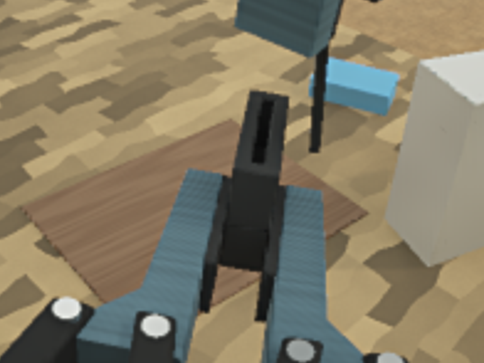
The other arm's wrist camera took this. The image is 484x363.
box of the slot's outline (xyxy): [251, 98, 274, 163]
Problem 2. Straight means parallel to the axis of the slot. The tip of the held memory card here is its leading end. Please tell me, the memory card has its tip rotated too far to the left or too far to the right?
Too far to the right.
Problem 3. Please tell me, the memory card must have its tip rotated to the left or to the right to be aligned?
To the left.
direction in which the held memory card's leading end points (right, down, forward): [-0.02, 0.84, 0.55]
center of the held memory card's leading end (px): (315, 122)
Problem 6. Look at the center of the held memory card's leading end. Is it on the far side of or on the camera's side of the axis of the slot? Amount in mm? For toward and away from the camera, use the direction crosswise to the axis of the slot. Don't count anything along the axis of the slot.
far side, 1.7 mm
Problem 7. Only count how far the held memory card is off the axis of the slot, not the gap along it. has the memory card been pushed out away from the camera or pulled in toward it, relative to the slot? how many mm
pushed out away from the camera, 1.7 mm
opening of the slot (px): (263, 128)
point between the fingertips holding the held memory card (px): (321, 6)
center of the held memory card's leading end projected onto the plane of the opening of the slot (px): (313, 133)
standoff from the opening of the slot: 2.7 mm
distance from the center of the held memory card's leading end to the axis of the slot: 10.5 mm
